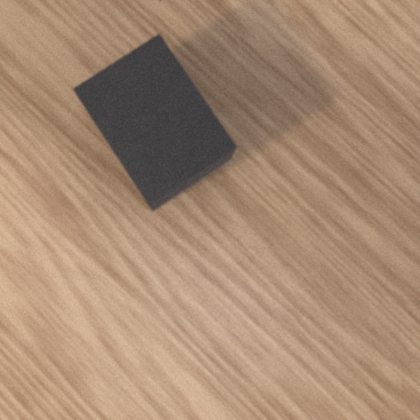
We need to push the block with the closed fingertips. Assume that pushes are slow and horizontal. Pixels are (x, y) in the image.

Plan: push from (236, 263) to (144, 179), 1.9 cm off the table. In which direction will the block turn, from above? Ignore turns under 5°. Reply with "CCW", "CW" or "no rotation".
CW
